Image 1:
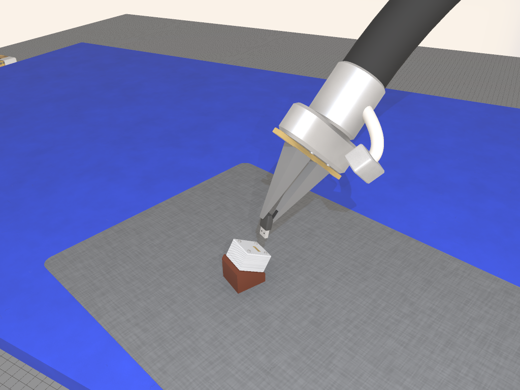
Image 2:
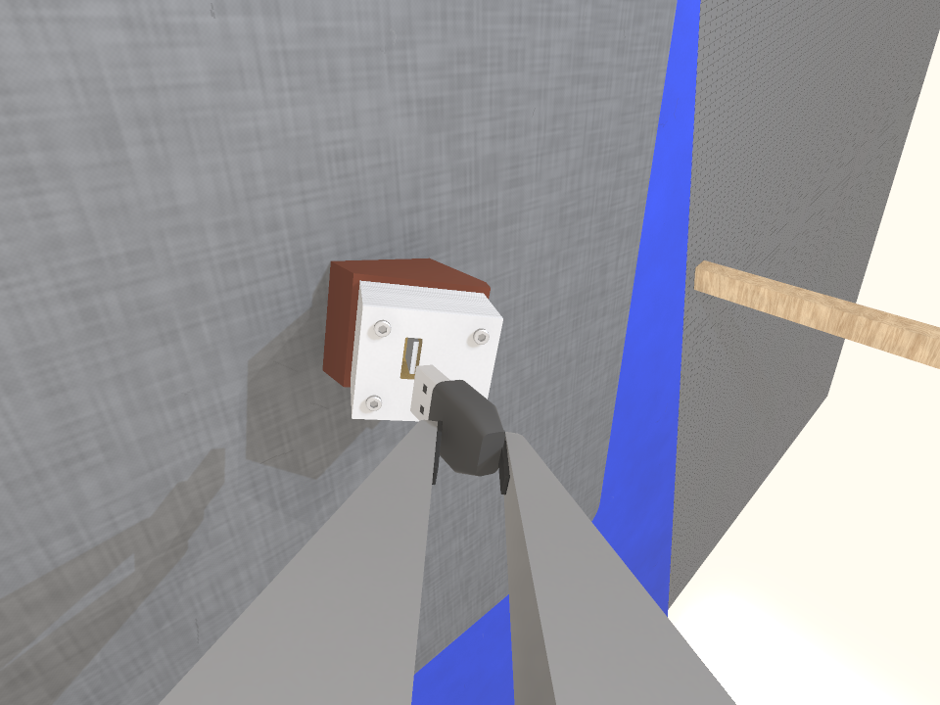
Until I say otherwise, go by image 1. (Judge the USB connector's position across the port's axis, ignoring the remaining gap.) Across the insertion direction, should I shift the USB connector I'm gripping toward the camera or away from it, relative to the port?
I should shift it away from the camera.

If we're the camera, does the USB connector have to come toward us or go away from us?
away from us

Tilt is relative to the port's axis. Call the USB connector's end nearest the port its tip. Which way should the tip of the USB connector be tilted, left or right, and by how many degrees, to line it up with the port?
Left, 12 degrees

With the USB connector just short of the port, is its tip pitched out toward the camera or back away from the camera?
Back away from the camera

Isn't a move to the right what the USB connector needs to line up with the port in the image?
No

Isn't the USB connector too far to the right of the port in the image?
Yes
